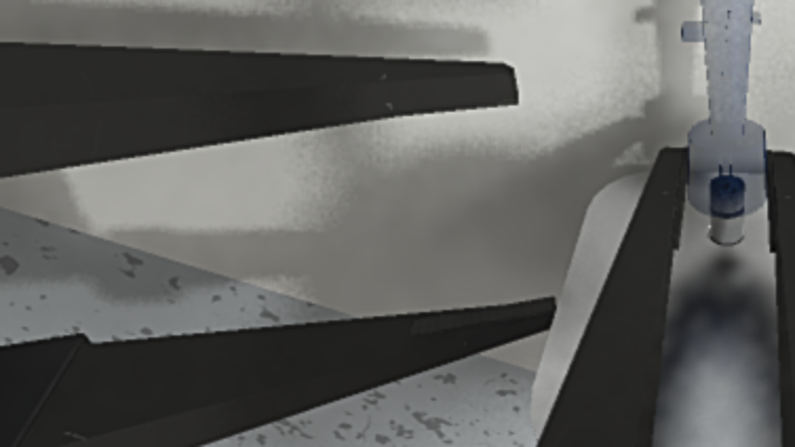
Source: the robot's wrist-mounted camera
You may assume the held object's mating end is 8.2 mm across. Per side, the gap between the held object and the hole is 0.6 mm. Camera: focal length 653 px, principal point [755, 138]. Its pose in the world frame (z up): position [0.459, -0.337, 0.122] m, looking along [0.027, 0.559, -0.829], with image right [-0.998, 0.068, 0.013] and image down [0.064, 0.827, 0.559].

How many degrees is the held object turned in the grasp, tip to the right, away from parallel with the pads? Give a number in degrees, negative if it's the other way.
+2
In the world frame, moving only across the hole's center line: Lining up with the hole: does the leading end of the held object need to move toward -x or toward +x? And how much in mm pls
0 mm
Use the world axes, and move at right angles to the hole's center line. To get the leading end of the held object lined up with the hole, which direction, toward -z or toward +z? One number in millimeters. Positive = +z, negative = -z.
-6
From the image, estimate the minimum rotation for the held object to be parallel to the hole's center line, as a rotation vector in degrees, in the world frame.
[-6, 1, -2]
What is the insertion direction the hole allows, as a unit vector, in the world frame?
[0.12, 0.99, 0.00]
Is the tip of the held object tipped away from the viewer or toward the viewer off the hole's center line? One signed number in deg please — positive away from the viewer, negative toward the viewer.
-6
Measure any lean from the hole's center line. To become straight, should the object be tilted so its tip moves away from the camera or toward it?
It should be tilted so its tip moves away from the camera.
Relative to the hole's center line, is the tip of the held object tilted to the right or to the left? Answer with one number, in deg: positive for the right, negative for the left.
+2
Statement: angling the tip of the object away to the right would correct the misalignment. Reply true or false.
false
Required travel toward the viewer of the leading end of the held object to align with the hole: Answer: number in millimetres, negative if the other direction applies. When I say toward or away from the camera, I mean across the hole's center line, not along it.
-6
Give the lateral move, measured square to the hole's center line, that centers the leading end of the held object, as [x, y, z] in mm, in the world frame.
[0.3, 0.0, -5.9]
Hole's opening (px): [726, 232]
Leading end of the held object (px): [727, 233]
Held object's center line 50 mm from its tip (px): [727, 37]
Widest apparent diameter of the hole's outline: 37 px
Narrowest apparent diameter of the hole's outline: 25 px
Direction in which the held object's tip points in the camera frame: [-0.02, 0.88, 0.47]
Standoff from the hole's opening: 5 mm
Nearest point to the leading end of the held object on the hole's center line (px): [726, 217]
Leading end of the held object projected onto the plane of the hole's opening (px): [726, 248]
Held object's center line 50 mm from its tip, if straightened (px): [734, 47]
